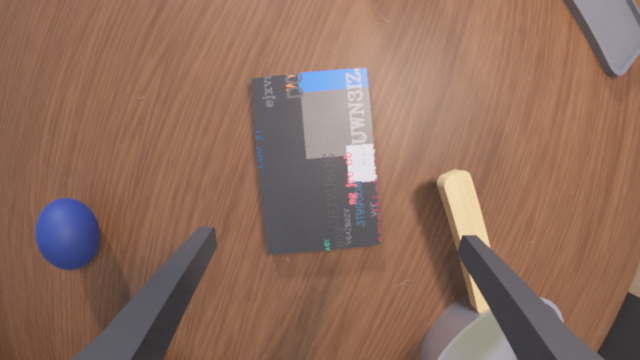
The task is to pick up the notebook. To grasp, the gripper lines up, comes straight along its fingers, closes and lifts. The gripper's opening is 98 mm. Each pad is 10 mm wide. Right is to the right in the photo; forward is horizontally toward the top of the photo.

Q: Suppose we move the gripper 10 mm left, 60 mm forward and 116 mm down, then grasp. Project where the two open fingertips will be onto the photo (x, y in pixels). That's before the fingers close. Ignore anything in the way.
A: [251, 115] and [382, 120]

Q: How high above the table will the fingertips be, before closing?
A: 16 mm

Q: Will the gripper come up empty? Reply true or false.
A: true

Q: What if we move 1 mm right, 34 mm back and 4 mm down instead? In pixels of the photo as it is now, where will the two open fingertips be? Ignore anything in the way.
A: [227, 308] and [447, 312]

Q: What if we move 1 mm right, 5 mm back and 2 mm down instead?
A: [220, 247] and [457, 253]

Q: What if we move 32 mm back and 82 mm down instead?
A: [258, 249] and [404, 254]

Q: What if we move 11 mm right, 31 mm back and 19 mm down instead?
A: [257, 289] and [457, 290]
